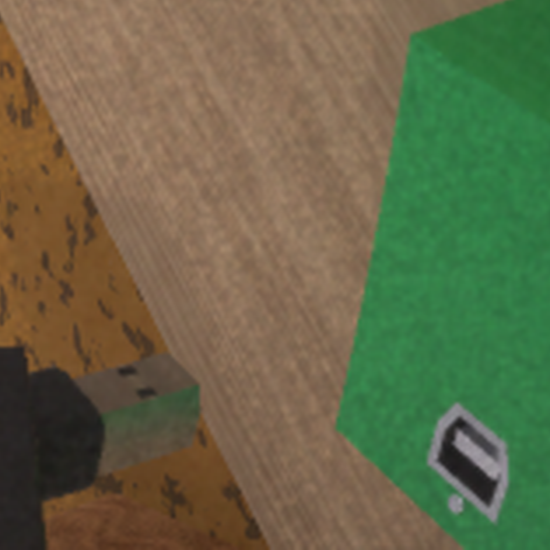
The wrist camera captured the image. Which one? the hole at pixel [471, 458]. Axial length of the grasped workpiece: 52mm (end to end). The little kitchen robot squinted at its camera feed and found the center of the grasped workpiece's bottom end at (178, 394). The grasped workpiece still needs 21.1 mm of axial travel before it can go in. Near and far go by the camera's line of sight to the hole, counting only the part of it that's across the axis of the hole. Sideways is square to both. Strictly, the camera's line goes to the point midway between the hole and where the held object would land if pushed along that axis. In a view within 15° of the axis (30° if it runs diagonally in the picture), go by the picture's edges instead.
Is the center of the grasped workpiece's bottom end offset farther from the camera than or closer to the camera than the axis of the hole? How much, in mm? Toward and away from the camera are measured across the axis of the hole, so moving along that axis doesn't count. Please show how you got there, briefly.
Tip at (178, 394), hole at (471, 458)
Gap along the axis ≈ 21.1 mm
Pushed straight in, it lands at (343, 325)
Its miss has a component of 59.7 px farther from the camera
Scale that way ≈ 5.64 px/mm
Offset = 59.7 / 5.64 = 10.6 mm
Answer: farther, 10.6 mm
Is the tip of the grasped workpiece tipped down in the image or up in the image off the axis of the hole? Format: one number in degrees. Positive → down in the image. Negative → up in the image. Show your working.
Tip at (178, 394)
10 mm back along its center line: (92, 420)
If it were straight, that would be at (91, 428)
The difference has a component of 6.2 px up in the image
At about 10.06 px/mm, that's 6.2 / 10.06 = 0.6 mm
Its back end leans asin(0.6 / 10) = 3° that way, so its tip points down in the image
Answer: 3
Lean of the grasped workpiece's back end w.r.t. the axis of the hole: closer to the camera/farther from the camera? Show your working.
If it were straight, the grasped workpiece would be seen about 63° from end-on
It's seen about 59° from end-on
Its back end leans 63 - 59 = 4° closer to the camera, so its tip points farther from the camera
Answer: closer
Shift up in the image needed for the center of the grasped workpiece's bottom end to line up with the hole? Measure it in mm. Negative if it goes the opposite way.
-18.6
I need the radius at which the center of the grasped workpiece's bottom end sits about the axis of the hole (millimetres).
21.4 mm
